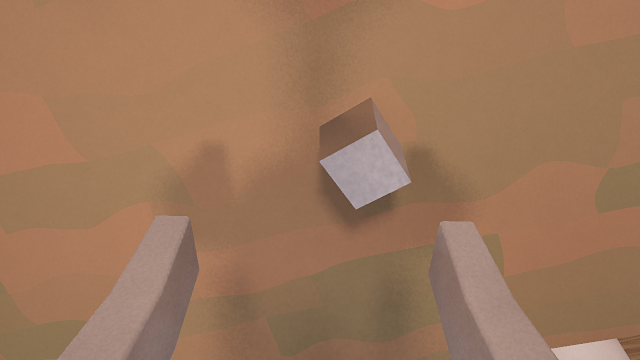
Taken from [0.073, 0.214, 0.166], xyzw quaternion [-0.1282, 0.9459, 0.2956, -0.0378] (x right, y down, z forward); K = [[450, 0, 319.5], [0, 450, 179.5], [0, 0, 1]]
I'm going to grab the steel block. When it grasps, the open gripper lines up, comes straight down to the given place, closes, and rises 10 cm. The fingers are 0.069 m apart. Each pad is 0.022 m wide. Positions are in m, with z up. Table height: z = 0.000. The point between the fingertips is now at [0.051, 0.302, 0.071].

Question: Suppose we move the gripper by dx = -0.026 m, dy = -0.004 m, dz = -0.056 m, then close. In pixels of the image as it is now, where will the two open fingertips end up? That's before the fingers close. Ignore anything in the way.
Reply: [296, 153] and [471, 157]

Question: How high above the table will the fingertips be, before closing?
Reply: 0.015 m

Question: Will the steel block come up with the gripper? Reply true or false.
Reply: true

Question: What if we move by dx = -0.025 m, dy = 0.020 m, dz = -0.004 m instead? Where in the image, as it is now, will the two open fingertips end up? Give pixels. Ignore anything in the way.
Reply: [267, 295] and [476, 299]

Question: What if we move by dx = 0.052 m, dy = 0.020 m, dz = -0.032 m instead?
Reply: [62, 193] and [258, 197]
